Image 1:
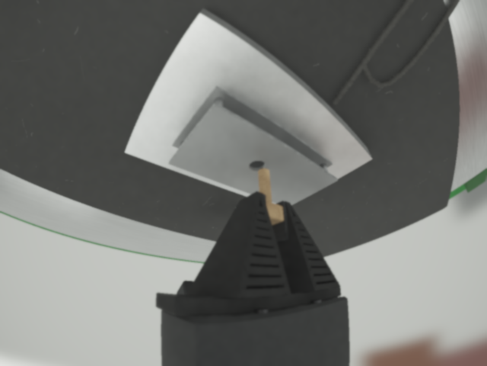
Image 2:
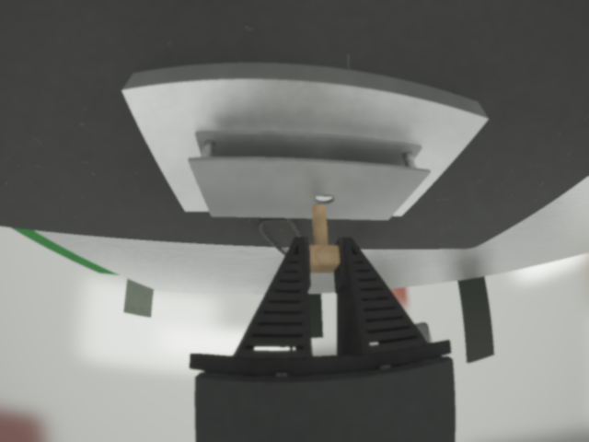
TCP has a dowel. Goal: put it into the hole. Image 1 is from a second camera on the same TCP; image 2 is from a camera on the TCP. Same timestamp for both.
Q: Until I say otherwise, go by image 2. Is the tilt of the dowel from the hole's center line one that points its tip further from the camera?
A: Yes
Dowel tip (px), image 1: (263, 170)
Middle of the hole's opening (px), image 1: (257, 166)
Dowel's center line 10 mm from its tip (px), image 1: (264, 186)
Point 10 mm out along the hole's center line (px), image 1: (258, 181)
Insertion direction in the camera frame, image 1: [-0.05, -0.84, 0.54]
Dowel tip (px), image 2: (318, 205)
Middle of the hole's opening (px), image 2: (324, 199)
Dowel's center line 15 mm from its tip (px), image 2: (320, 235)
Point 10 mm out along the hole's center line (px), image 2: (326, 219)
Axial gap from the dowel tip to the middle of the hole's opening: 3 mm
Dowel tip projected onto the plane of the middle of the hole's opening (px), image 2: (317, 201)
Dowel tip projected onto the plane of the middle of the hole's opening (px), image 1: (263, 166)
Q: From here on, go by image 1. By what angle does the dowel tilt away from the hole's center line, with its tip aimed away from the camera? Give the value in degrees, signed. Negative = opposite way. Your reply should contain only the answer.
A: -3
